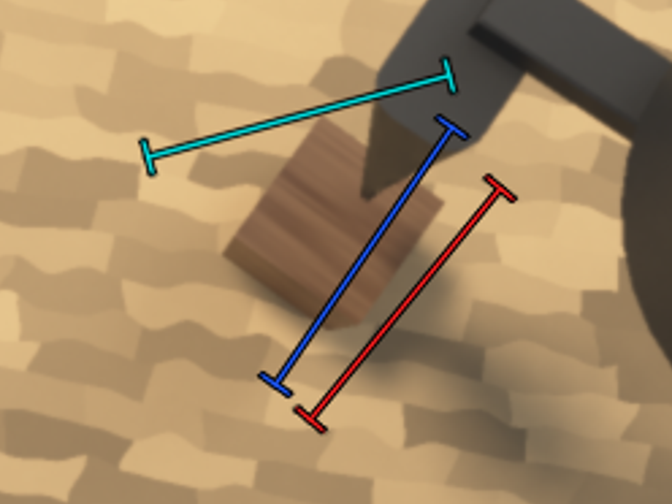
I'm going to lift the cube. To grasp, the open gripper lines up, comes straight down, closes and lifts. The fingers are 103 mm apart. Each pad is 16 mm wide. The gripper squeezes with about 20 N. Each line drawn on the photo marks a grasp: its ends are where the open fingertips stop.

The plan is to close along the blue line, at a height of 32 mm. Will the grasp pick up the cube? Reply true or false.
true
